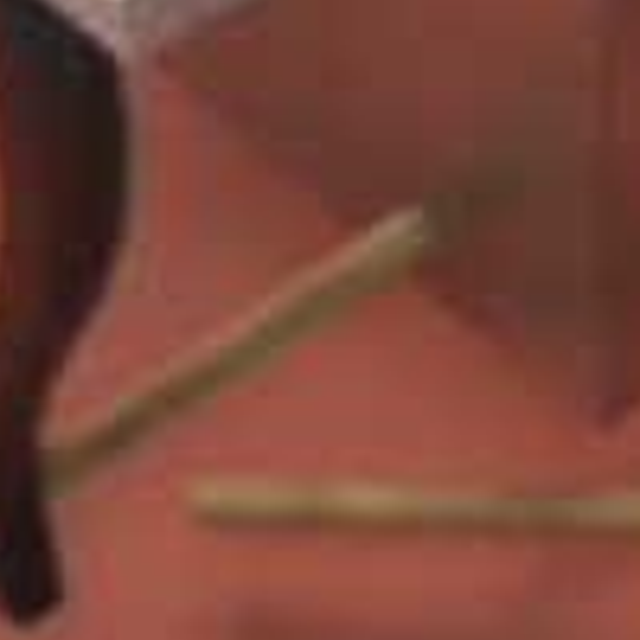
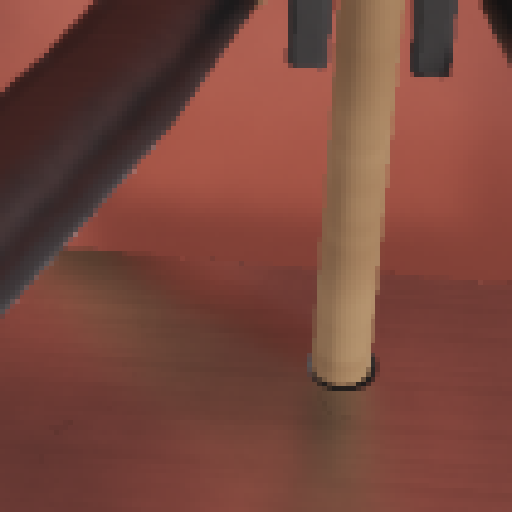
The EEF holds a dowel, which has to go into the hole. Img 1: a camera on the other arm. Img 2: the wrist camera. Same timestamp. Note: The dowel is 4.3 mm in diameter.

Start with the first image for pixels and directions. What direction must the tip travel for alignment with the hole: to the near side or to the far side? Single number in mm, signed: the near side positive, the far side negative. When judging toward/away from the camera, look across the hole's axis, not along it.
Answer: -0.1
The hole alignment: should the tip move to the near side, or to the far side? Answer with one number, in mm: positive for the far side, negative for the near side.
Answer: 0.1
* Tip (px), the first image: (419, 226)
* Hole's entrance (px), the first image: (419, 223)
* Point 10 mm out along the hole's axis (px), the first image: (344, 274)
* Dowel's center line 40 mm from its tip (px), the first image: (102, 436)
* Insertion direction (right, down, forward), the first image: [0.75, -0.50, 0.44]
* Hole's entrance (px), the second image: (342, 365)
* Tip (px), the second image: (340, 363)
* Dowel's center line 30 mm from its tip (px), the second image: (366, 62)
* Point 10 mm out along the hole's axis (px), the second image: (350, 272)
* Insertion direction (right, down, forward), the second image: [-0.04, 0.79, 0.61]
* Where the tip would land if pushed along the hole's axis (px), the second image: (340, 364)
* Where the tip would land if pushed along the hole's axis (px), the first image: (420, 225)
